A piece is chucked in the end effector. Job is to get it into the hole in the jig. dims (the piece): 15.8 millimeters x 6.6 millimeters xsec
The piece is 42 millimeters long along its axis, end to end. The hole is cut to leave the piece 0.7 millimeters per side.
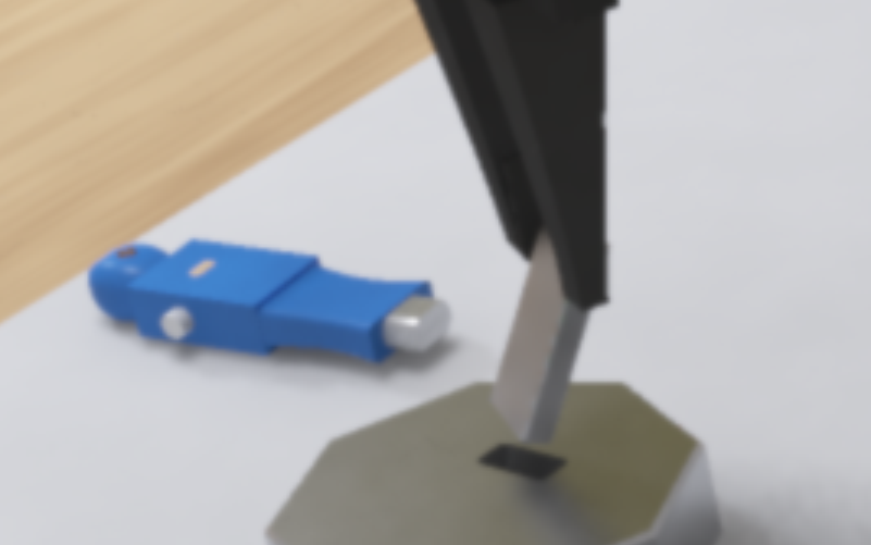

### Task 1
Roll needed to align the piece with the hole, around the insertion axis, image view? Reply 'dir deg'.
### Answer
ccw 25
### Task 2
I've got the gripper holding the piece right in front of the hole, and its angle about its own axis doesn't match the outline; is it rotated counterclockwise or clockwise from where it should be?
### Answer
It's rotated 25° clockwise from where it should be.
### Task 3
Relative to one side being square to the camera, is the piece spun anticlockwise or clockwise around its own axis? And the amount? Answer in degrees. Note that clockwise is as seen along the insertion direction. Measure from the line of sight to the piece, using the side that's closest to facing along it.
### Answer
32° anticlockwise
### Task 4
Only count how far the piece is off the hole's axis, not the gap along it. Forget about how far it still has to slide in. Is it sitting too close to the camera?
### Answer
No
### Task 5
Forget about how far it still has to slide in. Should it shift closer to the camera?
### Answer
Yes
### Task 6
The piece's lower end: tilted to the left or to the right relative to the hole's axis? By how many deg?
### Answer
25° left
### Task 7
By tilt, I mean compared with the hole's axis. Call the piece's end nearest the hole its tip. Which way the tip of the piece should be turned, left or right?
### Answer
It should be turned to the right.
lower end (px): (520, 421)
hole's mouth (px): (522, 461)
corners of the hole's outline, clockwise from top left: (473, 462), (502, 441), (571, 460), (542, 481)
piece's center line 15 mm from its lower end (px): (541, 352)
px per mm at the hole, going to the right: 5.5
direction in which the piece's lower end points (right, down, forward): [-0.31, 0.85, 0.41]
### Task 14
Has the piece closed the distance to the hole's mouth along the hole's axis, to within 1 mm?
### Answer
no
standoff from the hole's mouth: 6.8 mm
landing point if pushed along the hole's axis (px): (527, 453)
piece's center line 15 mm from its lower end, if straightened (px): (504, 350)
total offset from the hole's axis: 2.8 mm
